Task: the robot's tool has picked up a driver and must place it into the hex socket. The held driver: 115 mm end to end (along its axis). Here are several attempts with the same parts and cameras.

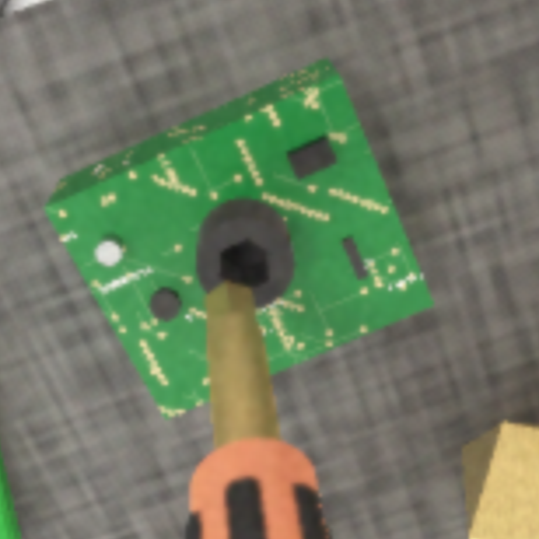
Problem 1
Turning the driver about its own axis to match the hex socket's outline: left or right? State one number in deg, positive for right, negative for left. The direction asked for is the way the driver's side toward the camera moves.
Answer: +14

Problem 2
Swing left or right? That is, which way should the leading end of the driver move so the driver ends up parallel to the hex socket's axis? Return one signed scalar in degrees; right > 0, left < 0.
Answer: +3

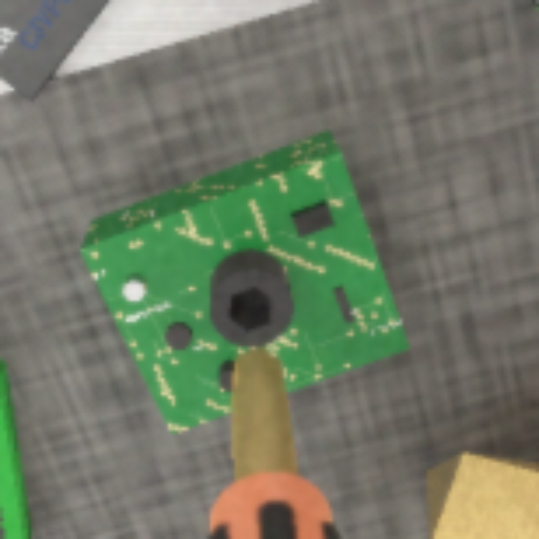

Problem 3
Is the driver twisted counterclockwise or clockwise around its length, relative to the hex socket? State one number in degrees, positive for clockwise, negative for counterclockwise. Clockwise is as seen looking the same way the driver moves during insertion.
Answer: 0

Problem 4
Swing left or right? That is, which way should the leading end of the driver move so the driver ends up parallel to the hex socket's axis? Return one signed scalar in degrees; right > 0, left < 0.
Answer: 0

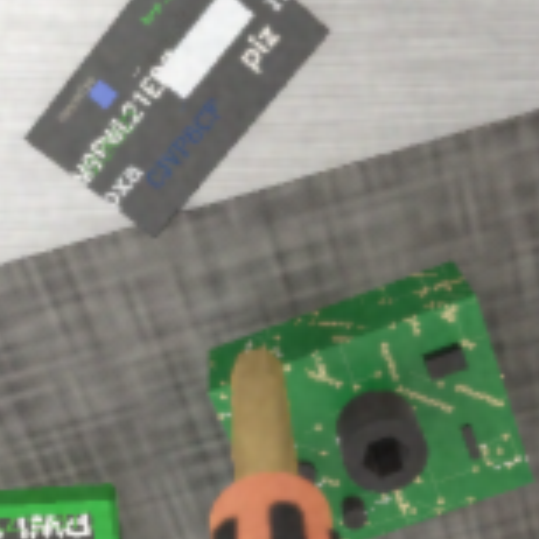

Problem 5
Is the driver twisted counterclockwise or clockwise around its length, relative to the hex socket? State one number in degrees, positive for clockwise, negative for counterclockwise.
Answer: +9

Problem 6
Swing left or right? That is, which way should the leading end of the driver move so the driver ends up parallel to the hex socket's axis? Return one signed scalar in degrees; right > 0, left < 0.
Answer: 0

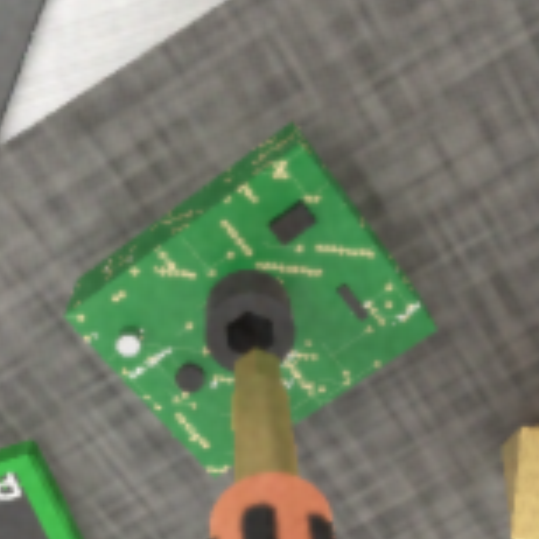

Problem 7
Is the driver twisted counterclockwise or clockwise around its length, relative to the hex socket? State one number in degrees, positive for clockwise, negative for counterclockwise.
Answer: -1

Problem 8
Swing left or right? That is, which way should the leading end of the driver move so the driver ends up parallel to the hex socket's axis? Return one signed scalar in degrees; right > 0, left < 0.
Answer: 0

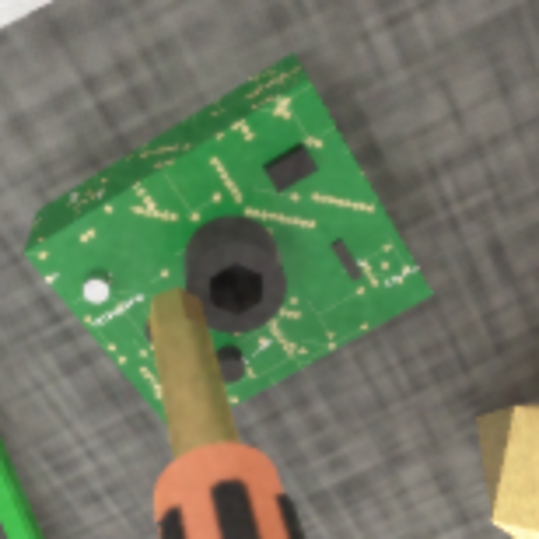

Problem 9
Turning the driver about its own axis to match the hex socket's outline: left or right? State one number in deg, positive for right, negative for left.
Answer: -10

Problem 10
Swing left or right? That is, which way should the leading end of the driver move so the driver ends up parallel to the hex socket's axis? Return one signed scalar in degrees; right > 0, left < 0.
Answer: +6

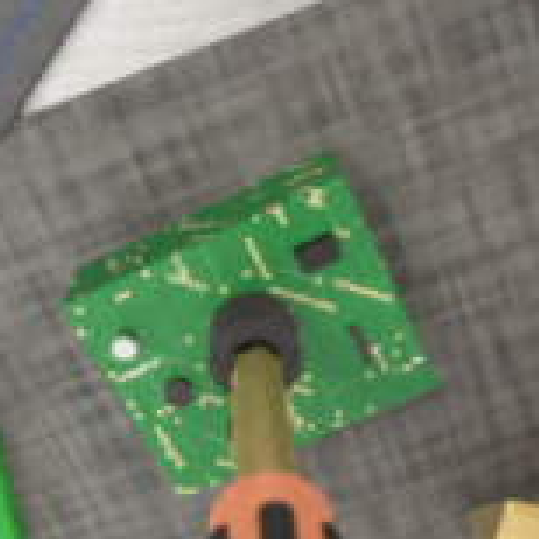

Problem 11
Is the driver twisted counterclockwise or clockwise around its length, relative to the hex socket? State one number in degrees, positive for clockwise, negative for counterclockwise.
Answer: +5

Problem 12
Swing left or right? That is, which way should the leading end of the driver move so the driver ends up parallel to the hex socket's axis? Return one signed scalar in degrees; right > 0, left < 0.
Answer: 0

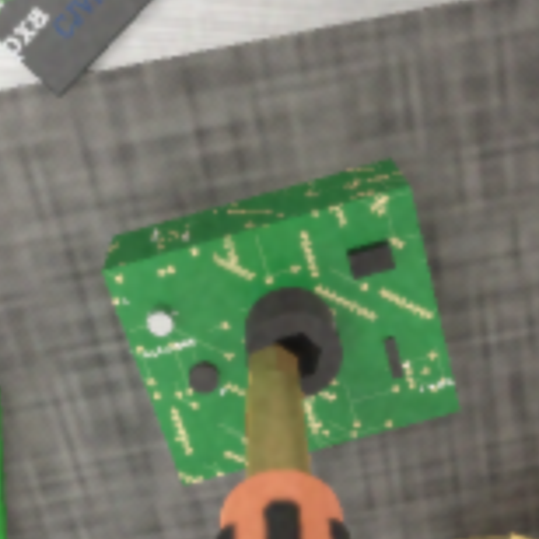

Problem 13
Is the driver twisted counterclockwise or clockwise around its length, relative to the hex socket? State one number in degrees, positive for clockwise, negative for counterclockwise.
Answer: -9

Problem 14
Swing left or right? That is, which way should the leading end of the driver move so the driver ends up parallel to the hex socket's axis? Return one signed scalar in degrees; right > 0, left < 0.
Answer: -2

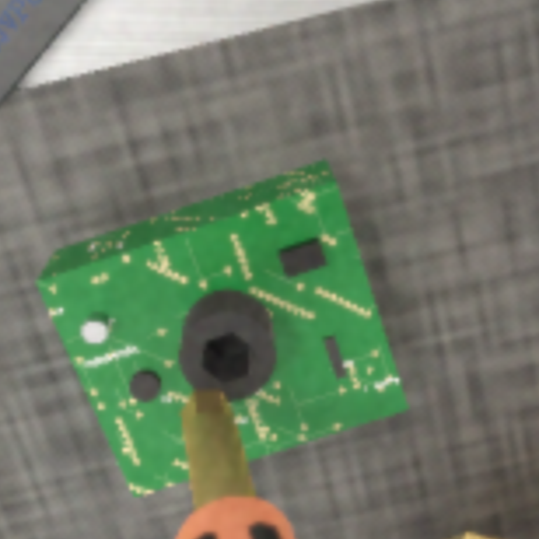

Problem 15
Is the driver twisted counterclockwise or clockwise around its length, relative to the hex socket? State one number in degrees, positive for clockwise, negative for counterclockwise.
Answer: +18

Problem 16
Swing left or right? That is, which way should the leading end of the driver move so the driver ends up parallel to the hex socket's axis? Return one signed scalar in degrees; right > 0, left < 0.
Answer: +6
